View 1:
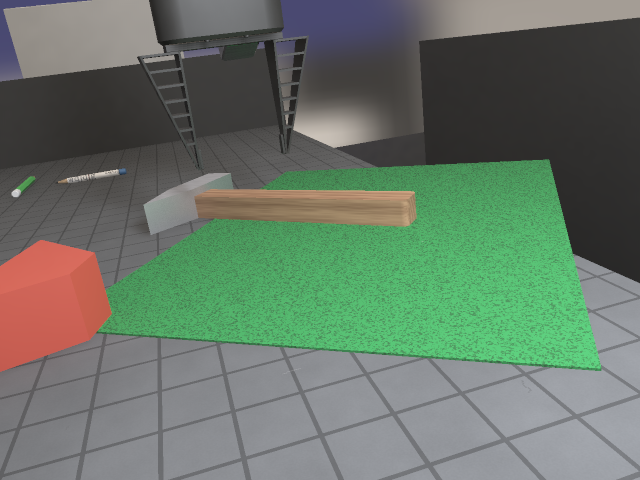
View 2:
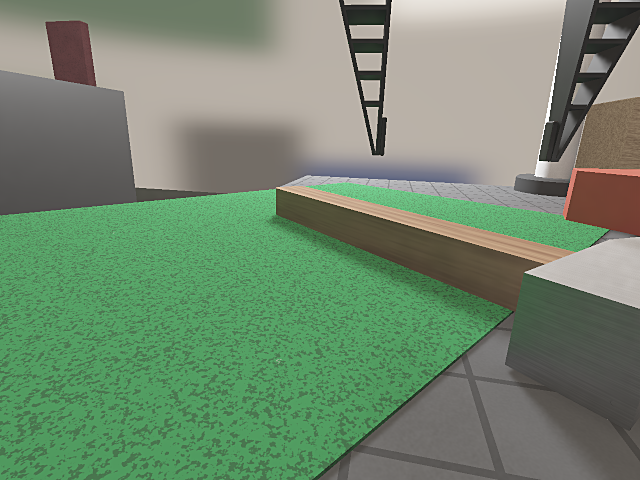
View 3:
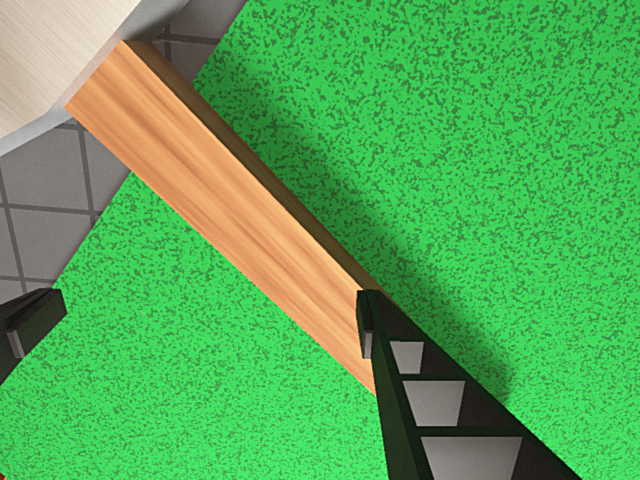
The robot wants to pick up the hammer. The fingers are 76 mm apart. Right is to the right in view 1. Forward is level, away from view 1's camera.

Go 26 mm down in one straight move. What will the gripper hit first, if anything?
Nothing
